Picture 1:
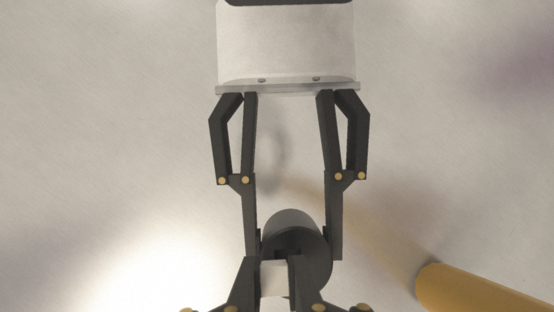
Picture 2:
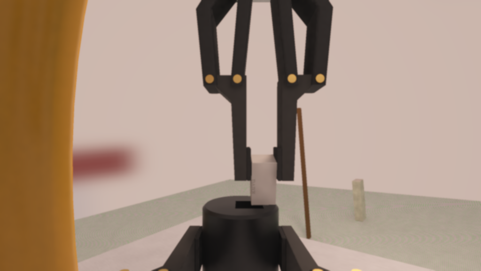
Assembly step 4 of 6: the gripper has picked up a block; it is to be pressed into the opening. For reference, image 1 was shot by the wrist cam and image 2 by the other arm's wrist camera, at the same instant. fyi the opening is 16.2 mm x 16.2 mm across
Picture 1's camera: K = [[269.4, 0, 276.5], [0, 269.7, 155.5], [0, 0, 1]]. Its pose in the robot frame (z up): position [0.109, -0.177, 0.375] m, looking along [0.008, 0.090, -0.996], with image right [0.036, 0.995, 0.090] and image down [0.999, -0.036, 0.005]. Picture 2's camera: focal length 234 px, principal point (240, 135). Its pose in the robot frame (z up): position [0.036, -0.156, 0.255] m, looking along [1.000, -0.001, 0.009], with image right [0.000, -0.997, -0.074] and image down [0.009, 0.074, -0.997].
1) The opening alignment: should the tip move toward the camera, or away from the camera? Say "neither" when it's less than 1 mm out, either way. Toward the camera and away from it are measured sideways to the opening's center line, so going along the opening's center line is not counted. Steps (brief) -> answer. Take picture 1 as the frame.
Picture 1: tip at (274, 272), opening at (287, 262)
Picture 2: tip at (262, 199), opening at (248, 204)
Let g be the gap along the axis, d the offset away from picture 1's camera, and s the offset to the right in picture 1
s ≈ -8.5 mm
In picture 1 it looks 4.4 mm out along the axis: 0.38 g + 0.92 d + 0.06 s = 4.4
In picture 2 it looks 3.3 mm out along the axis: 0.96 g + 0.27 d - 0.02 s = 3.3
Solving: g = 2.0 mm, d = 4.5 mm
Answer: toward
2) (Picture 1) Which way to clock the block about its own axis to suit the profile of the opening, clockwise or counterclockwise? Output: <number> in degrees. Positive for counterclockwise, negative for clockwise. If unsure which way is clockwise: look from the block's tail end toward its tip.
-1
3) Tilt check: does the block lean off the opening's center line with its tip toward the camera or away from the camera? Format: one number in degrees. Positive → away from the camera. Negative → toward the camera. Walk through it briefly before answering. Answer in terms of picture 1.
If it were straight, the block would be seen about 24° from end-on
It's seen about 9° from end-on
Its tail end leans 24 - 9 = 15° toward the camera, so its tip points away from the camera
Answer: 15
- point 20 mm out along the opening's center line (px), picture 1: (290, 278)
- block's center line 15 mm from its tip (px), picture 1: (274, 277)
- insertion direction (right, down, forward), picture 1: [-0.02, -0.01, 1.00]
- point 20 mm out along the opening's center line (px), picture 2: (248, 170)
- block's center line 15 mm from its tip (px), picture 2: (262, 176)
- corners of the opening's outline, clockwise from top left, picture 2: (235, 200), (261, 200), (263, 208), (235, 208)
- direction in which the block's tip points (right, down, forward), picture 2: [0.01, 0.97, 0.25]
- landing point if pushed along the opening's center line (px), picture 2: (262, 202)
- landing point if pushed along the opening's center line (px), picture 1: (274, 271)
